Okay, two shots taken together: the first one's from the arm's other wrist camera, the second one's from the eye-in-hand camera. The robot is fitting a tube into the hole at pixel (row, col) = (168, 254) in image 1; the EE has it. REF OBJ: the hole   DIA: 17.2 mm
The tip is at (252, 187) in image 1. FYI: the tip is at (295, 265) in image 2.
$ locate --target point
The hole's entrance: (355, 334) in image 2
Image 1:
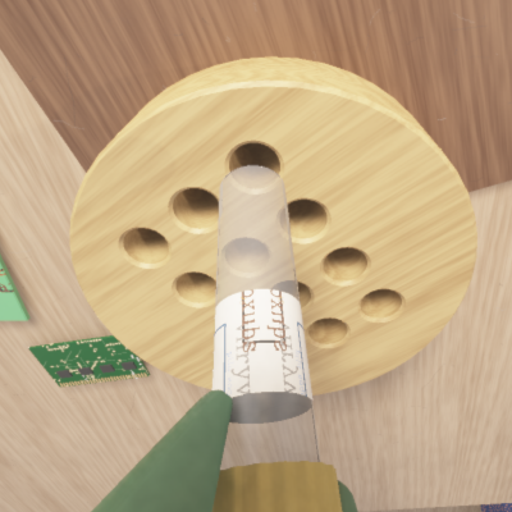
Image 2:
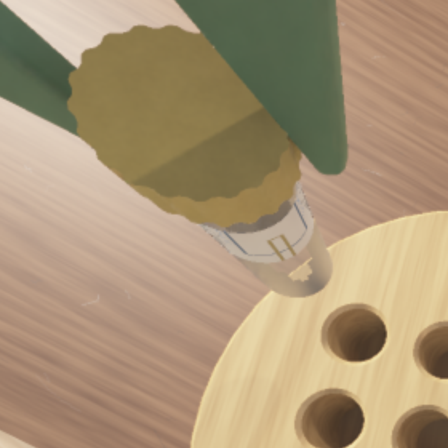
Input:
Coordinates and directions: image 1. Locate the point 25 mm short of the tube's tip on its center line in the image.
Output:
(256, 271)
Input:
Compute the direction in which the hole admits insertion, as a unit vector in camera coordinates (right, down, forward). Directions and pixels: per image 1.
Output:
[0.01, -0.52, 0.85]
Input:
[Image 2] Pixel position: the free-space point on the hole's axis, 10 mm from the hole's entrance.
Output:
(344, 324)
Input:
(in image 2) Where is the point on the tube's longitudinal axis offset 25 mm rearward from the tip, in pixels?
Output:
(272, 233)
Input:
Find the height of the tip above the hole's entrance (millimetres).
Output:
31
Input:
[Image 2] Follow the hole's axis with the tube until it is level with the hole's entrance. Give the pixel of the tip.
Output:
(340, 306)
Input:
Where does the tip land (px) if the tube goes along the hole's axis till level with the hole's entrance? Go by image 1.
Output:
(259, 140)
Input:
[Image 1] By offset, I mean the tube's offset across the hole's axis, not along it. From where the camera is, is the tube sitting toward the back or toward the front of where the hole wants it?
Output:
front
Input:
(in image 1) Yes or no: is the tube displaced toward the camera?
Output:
Yes
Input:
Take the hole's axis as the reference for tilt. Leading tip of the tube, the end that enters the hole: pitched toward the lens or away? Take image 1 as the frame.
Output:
Toward the lens
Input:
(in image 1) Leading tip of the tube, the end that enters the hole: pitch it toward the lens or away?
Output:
Away
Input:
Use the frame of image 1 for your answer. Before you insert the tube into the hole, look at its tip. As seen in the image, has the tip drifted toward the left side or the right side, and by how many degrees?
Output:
The left side, 7 degrees
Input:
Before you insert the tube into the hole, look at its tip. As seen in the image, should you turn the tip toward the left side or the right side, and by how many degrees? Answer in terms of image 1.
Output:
The right side, 7 degrees
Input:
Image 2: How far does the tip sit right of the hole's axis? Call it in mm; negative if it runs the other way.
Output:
-5
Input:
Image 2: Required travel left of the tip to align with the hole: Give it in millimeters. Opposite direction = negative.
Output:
-5
